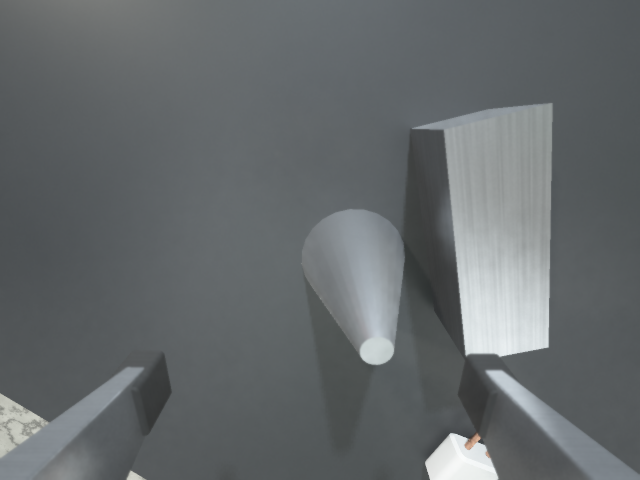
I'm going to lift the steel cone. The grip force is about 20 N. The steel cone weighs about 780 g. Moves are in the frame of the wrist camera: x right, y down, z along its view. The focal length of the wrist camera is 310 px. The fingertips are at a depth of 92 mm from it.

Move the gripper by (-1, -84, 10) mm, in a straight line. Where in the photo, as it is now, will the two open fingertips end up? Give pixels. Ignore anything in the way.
(180, 104) and (443, 109)

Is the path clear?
Yes.
